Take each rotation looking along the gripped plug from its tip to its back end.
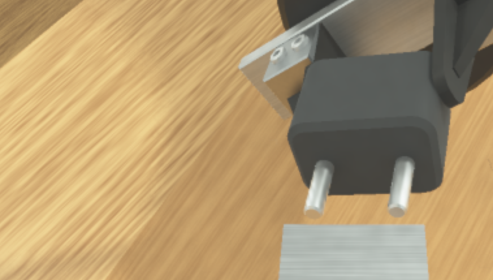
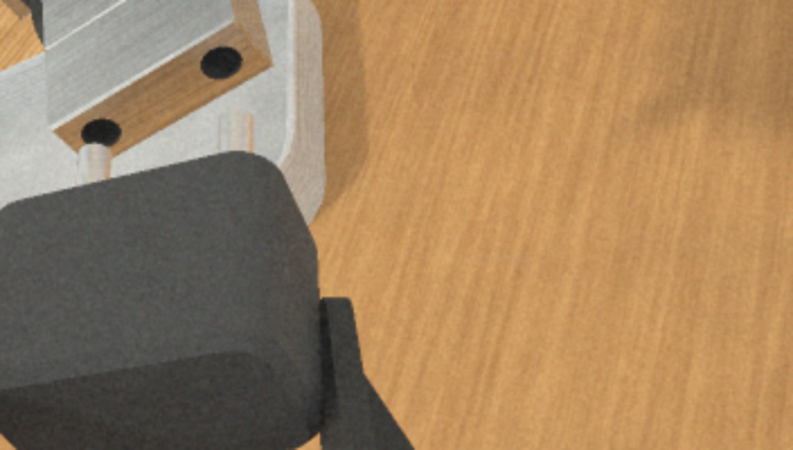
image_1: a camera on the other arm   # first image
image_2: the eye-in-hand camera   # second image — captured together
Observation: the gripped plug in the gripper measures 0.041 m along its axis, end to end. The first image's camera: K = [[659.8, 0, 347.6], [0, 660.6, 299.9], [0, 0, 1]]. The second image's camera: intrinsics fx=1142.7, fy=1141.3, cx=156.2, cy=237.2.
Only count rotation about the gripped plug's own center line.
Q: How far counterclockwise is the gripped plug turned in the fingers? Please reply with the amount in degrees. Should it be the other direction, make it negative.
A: -23
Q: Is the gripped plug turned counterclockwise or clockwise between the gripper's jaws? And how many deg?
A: Clockwise, 23°
